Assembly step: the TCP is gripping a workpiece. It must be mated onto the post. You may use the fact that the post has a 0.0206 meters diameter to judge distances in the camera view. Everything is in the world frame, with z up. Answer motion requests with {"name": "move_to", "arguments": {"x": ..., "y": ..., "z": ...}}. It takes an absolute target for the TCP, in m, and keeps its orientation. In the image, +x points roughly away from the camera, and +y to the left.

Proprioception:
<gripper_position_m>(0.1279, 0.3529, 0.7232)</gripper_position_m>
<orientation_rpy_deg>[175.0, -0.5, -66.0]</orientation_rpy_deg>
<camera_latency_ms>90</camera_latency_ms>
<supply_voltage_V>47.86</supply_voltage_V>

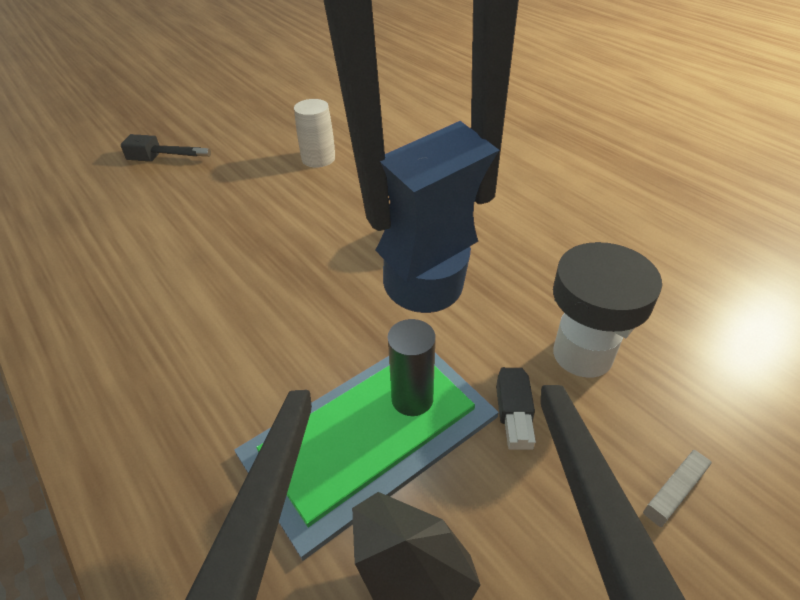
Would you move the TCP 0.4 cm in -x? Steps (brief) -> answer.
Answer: Now at (0.1279, 0.3529, 0.7232)
Move by (-0.0040, 0.0000, 0.0000)
x: 0.1279 - 0.0040 = 0.1239
y: 0.3529 + 0.0000 = 0.3529
z: 0.7232 + 0.0000 = 0.7232
Final answer: {"name": "move_to", "arguments": {"x": 0.1239, "y": 0.3529, "z": 0.7232}}
